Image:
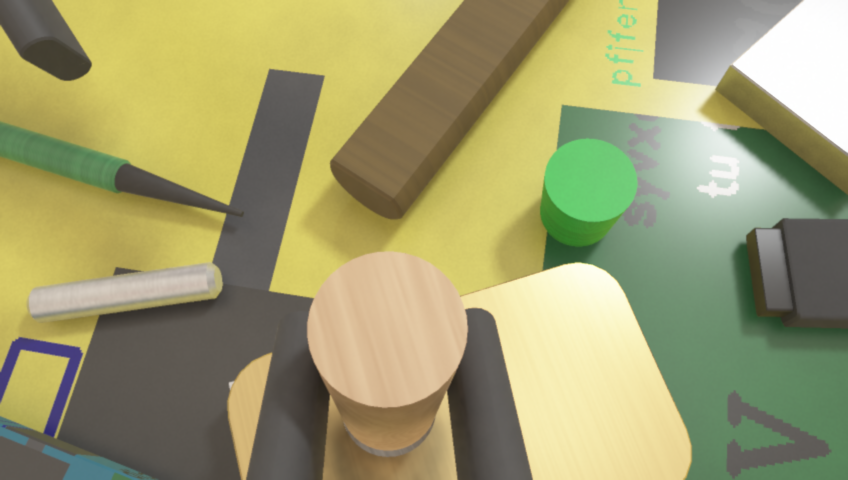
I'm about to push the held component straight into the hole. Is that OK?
Yes. It's lined up and straight, so push it straight in.

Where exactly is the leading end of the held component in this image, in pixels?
(388, 399)

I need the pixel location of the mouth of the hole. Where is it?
(389, 407)

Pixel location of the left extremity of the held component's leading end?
(339, 399)

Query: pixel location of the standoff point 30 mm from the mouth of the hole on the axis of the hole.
(388, 382)

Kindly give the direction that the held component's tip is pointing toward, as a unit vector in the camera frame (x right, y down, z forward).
[-0.05, 0.38, 0.92]

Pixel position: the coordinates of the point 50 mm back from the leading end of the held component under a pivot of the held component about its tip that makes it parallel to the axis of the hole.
(388, 341)

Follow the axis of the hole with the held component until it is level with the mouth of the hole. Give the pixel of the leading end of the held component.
(388, 407)

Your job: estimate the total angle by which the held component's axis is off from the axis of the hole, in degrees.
0.1°
